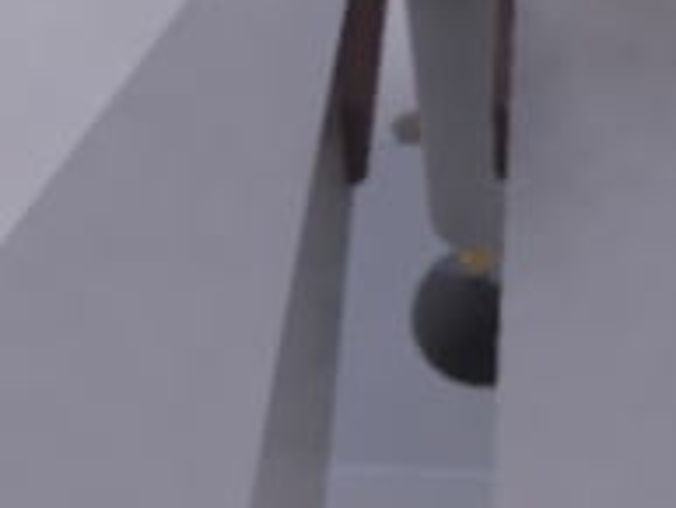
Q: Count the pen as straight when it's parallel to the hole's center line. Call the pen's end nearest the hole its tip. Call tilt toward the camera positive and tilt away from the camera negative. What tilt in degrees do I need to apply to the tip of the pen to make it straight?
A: -2°
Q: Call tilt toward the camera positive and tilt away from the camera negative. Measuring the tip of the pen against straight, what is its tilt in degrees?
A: +2°
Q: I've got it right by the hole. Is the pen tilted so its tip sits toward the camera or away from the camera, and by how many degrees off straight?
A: Tip toward the camera, 2°
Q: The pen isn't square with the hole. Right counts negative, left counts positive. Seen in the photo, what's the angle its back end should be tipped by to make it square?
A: 4°
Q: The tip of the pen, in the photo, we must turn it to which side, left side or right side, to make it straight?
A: right
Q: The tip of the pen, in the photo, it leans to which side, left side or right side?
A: left
